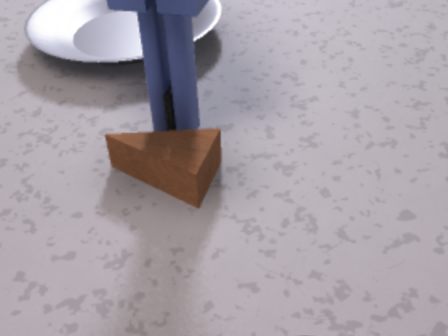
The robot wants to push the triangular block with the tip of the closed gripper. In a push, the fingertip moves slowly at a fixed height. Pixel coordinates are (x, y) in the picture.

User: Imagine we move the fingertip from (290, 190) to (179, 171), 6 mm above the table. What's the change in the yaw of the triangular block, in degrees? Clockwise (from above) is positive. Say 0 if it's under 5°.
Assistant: 0

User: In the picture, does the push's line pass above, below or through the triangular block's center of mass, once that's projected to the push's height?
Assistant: Through it

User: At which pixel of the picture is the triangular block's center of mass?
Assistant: (174, 161)

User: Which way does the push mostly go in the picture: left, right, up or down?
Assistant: left
